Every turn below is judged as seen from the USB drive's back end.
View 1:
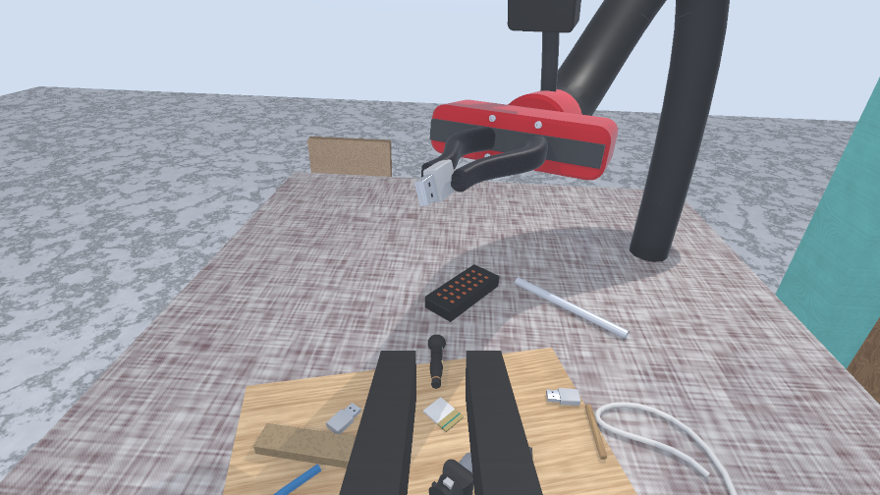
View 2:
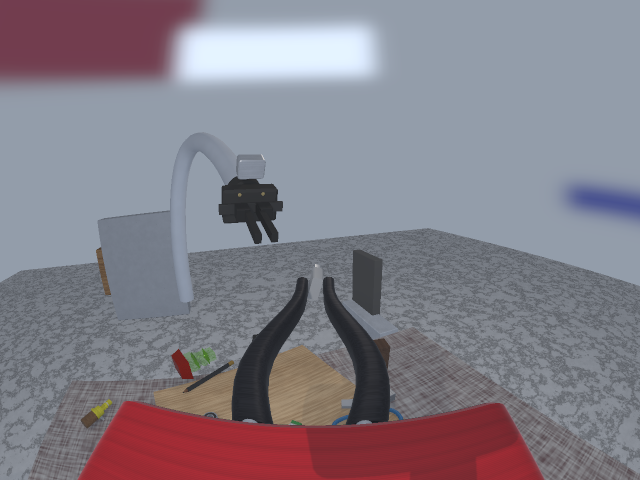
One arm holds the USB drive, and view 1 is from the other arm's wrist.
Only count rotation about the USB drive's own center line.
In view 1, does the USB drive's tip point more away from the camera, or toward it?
toward
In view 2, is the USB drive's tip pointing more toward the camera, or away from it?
away
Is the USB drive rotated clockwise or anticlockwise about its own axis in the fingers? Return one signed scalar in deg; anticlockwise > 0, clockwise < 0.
-16.4
